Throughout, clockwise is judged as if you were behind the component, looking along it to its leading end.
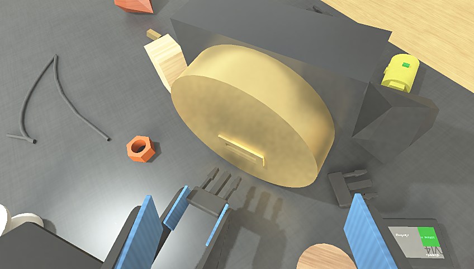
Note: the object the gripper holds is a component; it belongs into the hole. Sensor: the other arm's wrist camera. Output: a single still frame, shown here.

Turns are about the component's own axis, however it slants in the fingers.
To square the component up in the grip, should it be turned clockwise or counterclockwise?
clockwise
